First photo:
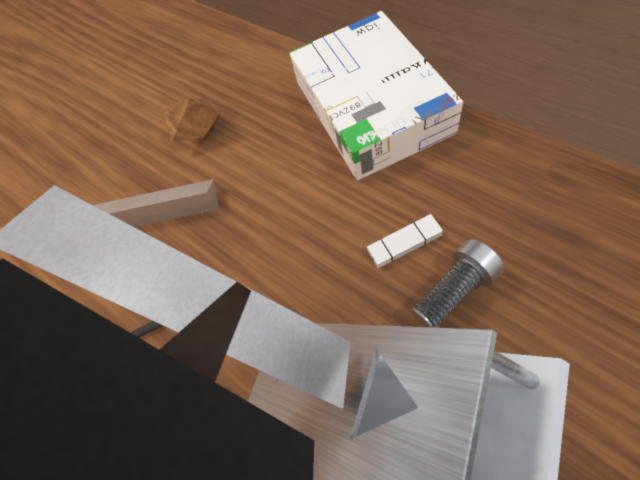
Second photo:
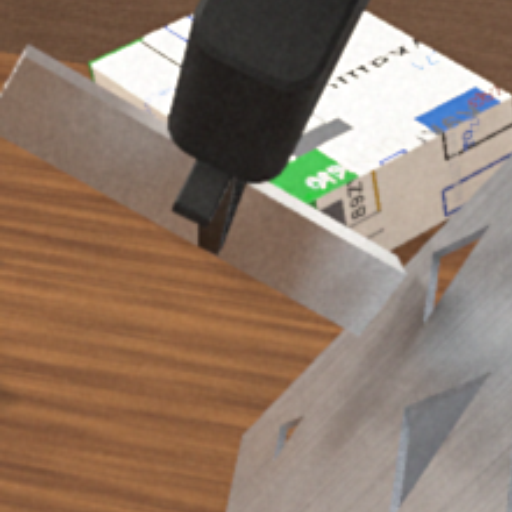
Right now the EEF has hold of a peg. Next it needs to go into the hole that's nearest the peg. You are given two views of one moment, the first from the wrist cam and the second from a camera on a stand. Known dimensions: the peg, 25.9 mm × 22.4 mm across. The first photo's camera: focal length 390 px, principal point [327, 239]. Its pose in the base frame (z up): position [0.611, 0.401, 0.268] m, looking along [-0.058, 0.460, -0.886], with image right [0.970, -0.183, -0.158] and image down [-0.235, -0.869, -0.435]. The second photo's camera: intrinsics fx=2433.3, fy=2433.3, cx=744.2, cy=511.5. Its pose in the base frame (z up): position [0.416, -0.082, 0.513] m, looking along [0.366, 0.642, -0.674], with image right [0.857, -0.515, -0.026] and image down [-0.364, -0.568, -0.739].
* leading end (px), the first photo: [334, 380]
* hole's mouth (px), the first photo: [379, 396]
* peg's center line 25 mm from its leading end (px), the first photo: [275, 352]
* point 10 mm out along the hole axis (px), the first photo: [356, 387]
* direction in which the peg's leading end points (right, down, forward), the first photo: [0.82, 0.50, 0.29]
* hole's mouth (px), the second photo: [448, 267]
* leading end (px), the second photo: [387, 289]
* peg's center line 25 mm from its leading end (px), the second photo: [305, 242]
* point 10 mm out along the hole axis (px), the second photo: [417, 247]
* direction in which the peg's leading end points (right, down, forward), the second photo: [0.81, 0.46, 0.35]
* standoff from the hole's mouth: 8.0 mm
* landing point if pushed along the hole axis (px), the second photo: [411, 304]
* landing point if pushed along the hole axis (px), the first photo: [351, 387]
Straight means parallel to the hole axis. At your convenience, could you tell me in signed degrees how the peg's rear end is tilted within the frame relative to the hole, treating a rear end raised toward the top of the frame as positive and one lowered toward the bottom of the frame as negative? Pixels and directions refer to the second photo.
-3°
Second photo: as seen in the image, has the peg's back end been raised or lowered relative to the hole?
it's been lowered.
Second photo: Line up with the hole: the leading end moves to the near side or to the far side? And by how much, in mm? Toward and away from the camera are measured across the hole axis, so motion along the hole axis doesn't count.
9.5 mm to the near side
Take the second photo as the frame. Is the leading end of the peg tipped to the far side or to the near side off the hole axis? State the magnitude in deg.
6° to the near side
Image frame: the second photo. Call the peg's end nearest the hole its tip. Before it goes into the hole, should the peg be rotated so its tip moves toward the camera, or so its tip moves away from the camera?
It should be rotated so its tip moves away from the camera.
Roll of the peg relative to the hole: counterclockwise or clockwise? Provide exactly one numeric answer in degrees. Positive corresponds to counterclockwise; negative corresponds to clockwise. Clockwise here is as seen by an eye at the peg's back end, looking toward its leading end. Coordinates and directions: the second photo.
-32
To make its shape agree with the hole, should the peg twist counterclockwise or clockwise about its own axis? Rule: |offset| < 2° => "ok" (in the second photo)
counterclockwise
